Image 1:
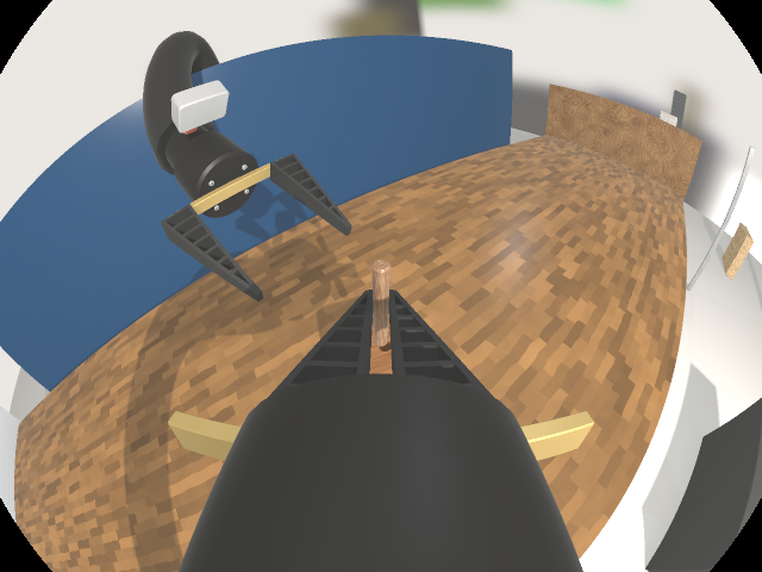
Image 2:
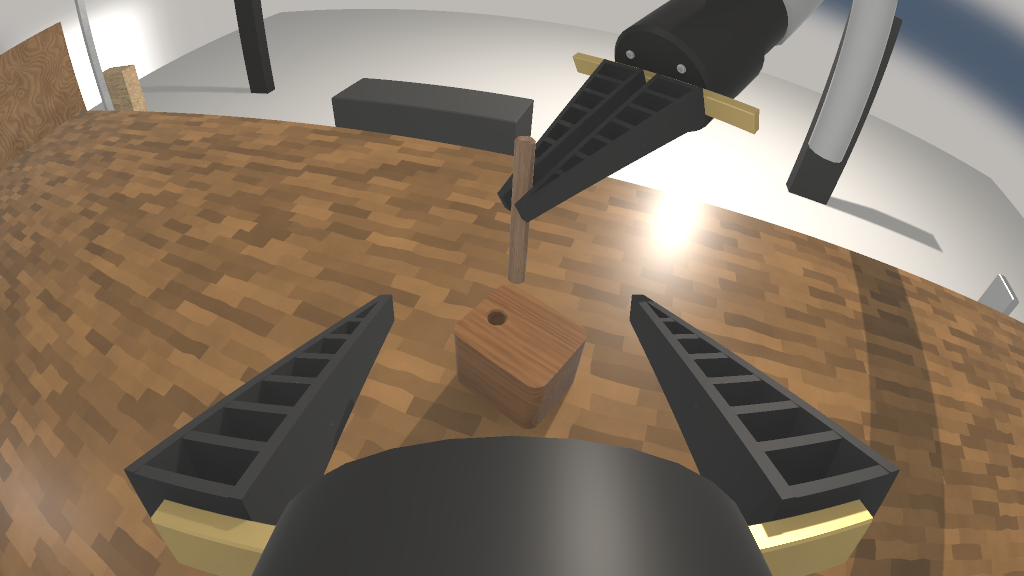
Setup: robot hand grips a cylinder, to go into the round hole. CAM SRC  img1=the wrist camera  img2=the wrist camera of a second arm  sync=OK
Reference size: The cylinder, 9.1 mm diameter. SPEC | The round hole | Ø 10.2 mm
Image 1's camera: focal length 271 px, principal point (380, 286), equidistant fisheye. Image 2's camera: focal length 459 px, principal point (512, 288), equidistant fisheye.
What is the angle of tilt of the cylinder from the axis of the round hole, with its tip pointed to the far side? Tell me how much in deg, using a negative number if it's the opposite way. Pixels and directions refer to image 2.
-8

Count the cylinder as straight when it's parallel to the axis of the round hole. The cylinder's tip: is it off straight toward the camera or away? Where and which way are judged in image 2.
Toward, by 8°.

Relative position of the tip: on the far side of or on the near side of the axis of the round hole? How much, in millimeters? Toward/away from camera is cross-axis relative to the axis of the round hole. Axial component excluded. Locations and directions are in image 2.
far side, 6.5 mm

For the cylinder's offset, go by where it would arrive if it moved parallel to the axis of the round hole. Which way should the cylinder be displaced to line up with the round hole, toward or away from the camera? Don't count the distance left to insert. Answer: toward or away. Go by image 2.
toward

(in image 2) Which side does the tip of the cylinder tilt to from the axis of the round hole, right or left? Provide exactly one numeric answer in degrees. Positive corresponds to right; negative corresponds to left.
1

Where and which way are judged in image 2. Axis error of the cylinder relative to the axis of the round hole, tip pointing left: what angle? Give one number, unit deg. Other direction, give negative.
-1

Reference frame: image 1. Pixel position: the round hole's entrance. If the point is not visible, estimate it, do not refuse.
(385, 345)

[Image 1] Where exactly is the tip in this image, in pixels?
(380, 341)

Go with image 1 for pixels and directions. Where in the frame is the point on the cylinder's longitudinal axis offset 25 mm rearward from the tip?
(380, 322)

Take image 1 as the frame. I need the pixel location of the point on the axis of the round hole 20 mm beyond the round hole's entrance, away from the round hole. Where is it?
(382, 330)

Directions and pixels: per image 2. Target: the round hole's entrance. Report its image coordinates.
(496, 317)

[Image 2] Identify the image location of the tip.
(516, 280)

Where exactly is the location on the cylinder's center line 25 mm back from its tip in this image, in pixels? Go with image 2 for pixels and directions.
(519, 238)

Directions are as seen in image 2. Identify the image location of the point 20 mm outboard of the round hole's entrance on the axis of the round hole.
(497, 291)

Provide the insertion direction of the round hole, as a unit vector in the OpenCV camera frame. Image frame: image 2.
[-0.06, 0.70, 0.71]

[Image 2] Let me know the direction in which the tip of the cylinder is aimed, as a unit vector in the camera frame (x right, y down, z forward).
[-0.05, 0.79, 0.61]

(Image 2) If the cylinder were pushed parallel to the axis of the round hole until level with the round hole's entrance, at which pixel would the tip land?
(513, 309)

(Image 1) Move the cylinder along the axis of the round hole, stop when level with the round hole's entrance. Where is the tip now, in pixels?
(384, 357)

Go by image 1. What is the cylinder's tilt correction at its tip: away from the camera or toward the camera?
The tip needs 5° toward the camera.

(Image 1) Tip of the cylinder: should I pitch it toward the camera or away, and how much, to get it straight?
Toward, 5°
